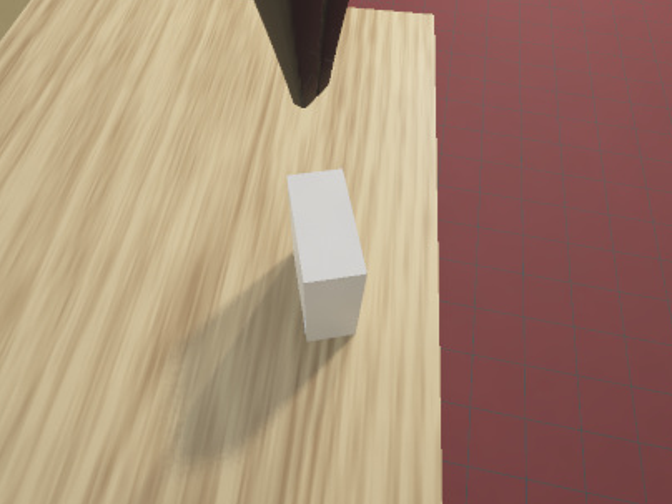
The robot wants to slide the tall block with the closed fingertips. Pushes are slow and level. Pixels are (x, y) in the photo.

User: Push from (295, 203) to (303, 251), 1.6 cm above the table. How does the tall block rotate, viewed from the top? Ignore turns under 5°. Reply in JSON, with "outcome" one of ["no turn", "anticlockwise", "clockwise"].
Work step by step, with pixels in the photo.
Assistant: In the photo, it goes mostly down.
The center of mass is at (323, 260). Projected to the push's height, it's at (323, 275).
The push's line passes left of the center of mass.
Pushing down, left of the center of mass, turns it counterclockwise.
Answer: {"outcome": "anticlockwise"}
